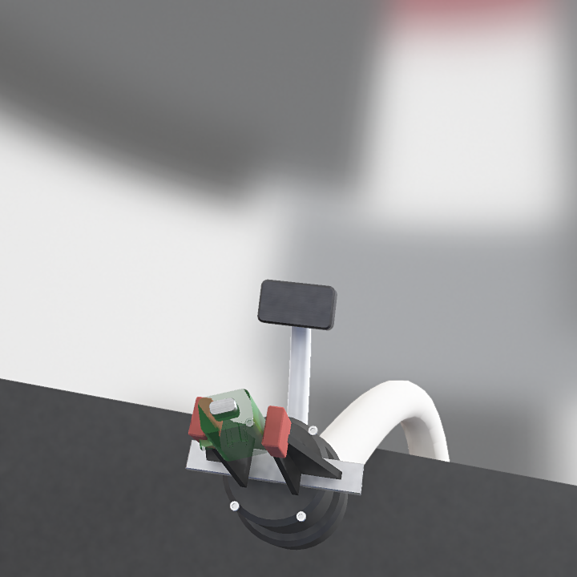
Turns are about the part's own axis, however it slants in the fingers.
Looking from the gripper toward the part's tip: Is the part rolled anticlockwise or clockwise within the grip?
clockwise
